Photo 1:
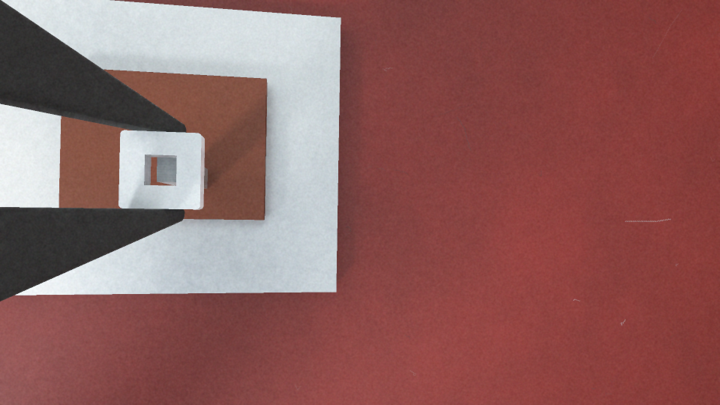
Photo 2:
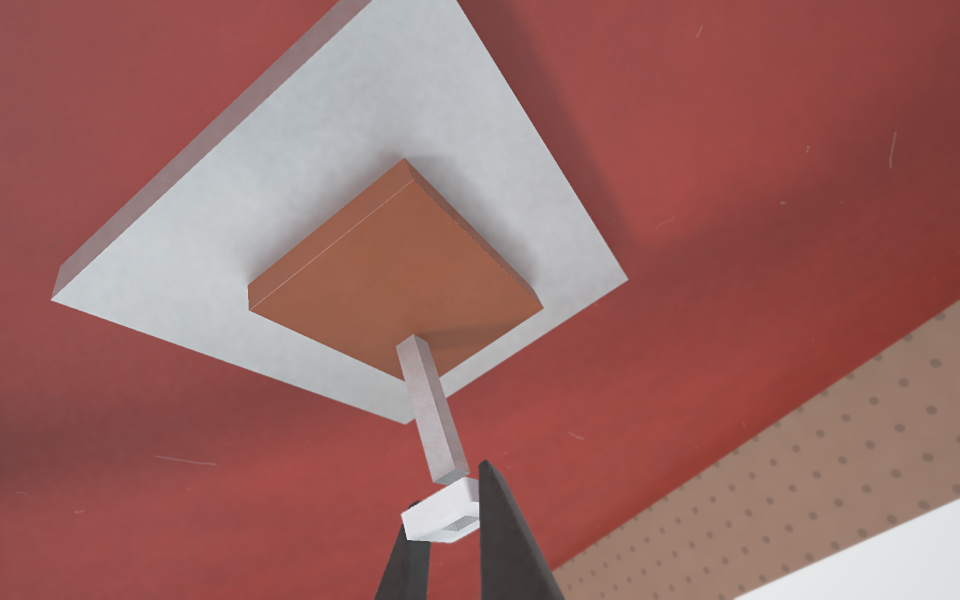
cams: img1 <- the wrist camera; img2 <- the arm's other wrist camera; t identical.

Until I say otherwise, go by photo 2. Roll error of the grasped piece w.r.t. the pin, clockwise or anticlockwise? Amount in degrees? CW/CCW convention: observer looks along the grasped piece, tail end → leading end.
0°
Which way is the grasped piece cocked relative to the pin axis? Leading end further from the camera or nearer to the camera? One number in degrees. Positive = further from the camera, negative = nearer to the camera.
0
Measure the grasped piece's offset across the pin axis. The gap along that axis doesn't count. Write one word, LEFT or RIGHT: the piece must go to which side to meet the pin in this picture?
RIGHT
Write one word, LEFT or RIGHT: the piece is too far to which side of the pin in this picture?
LEFT
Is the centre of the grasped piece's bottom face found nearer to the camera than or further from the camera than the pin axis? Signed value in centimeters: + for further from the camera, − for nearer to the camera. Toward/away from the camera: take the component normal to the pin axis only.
0.07
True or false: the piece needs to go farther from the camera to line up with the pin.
False
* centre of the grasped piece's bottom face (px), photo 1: (166, 172)
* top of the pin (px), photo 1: (170, 168)
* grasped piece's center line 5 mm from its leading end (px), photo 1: (162, 170)
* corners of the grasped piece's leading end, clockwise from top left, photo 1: (127, 133), (205, 136), (203, 209), (126, 208)
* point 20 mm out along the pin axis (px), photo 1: (153, 162)
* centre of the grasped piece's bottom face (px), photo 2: (454, 499)
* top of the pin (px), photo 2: (452, 477)
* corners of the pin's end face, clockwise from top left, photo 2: (433, 482), (455, 468), (470, 472), (448, 485)
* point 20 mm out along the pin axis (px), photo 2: (474, 550)
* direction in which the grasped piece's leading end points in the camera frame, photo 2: [-0.33, -0.73, 0.60]
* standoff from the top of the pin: 0.57 cm
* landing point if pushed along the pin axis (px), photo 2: (448, 479)
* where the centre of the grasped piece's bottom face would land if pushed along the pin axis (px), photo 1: (170, 173)
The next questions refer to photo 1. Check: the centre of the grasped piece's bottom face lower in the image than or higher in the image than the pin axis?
lower
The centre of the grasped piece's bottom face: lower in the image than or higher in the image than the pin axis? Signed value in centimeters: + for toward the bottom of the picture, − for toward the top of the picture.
0.13
